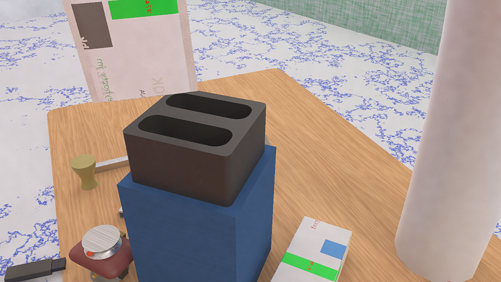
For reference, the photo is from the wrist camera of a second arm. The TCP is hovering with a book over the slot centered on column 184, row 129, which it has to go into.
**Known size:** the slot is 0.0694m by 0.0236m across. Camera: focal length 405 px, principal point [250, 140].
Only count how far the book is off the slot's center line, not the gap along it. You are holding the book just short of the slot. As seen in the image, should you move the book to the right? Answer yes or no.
Yes

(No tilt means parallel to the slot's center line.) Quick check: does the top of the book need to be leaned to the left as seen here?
No.

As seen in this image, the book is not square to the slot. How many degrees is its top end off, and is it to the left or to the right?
3 degrees, to the left

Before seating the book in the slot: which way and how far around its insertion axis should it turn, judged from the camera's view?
clockwise 30°

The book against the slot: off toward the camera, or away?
away
